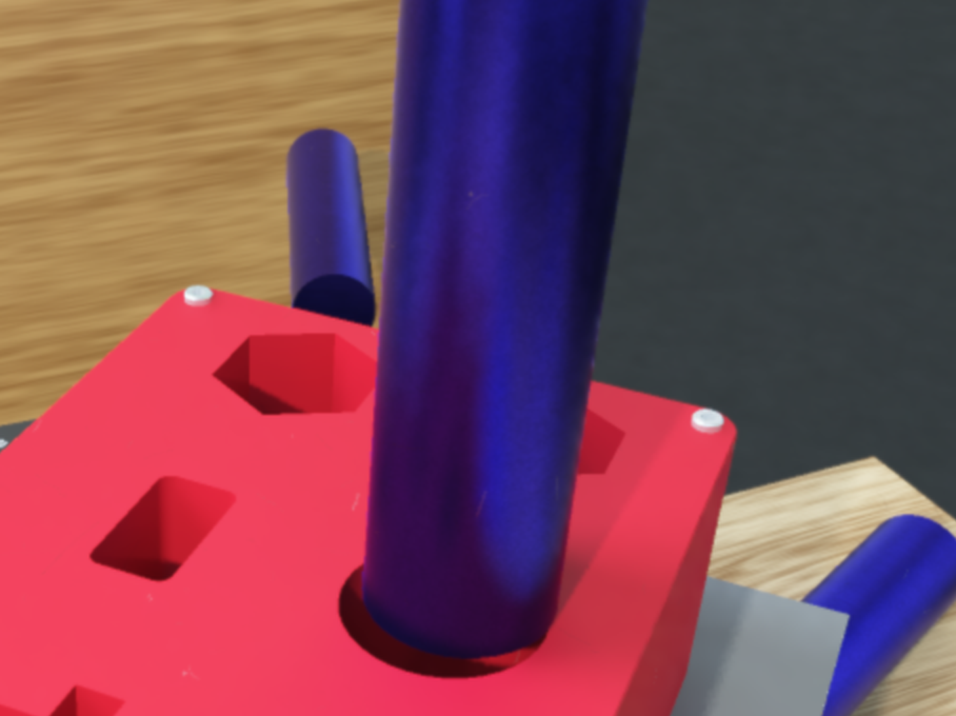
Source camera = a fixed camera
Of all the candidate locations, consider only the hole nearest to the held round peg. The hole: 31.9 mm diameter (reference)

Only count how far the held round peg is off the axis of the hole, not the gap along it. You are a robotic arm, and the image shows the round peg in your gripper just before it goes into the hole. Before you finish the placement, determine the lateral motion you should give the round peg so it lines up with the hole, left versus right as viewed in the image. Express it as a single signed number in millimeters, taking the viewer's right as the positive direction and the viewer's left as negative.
-2 mm
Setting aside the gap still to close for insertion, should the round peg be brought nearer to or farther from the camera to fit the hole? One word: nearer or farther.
nearer
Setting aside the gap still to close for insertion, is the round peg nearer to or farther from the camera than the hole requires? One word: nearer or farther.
farther
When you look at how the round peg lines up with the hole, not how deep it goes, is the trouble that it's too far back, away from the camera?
Yes
